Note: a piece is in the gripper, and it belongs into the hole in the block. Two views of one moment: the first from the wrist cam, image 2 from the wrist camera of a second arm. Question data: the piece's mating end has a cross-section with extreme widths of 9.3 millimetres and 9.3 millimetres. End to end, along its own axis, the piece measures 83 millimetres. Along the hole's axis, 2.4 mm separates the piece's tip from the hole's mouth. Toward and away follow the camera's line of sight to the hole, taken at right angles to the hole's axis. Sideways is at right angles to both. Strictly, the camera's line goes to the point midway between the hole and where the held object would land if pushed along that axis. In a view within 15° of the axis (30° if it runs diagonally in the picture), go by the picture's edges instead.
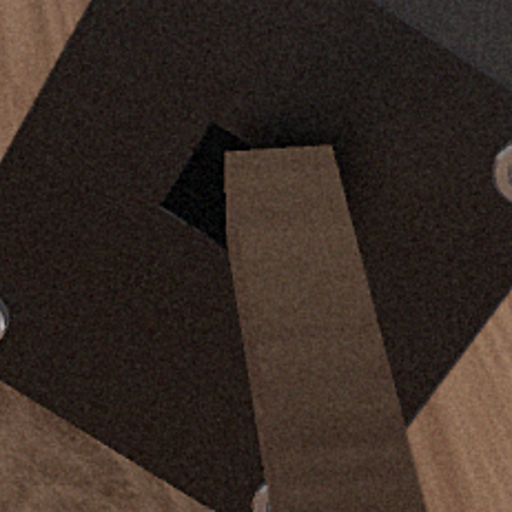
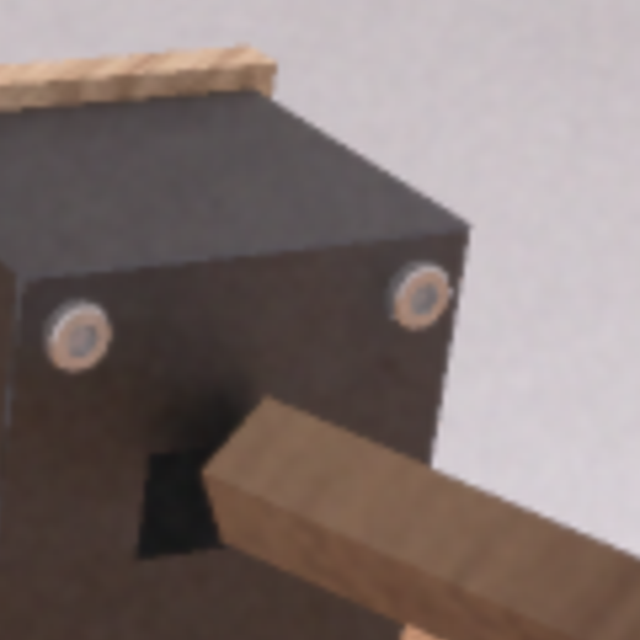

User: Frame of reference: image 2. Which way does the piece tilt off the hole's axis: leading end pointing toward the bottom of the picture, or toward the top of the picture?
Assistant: down

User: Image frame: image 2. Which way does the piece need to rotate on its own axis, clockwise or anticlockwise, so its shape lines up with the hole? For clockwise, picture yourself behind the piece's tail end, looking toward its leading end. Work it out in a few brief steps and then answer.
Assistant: Across its leading end, its midline runs from (212, 507) to (276, 432)
Matched to the hole, that would run from (211, 483) to (276, 455)
So it's rolled about 30° anticlockwise
Answer: clockwise

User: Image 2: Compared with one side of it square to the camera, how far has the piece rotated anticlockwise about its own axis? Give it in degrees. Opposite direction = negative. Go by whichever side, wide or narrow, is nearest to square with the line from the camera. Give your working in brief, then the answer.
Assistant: Across its leading end, its midline runs from (212, 507) to (276, 432)
Square to the camera, that would run from (222, 519) to (266, 419)
So it's rolled about 31° clockwise
Answer: -31

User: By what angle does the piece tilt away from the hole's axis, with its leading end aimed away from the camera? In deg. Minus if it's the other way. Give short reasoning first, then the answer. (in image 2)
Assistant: Leading end at (244, 469)
30 mm back along its center line: (533, 597)
If it were straight, that would be at (441, 621)
The difference has a component of 75.0 px further from the camera
At about 8.6 px/mm, that's 75.0 / 8.6 = 8.7 mm
Its tail end leans asin(8.7 / 30) = 17° that way, so its leading end points nearer to the camera
Answer: -17
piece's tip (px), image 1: (278, 193)
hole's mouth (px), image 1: (231, 194)
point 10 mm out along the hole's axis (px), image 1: (206, 237)
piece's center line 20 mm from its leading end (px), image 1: (307, 331)
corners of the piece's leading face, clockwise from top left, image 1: (224, 151), (331, 145), (330, 233), (226, 240)
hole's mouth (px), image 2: (191, 501)
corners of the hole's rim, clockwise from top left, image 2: (149, 456), (246, 443), (232, 545), (137, 559)
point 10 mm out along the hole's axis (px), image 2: (252, 550)
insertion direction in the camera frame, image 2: [-0.50, -0.50, 0.71]
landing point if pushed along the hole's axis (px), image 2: (229, 458)
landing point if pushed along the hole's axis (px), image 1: (283, 183)

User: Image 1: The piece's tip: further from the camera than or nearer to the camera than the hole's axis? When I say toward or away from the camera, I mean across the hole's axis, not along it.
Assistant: nearer
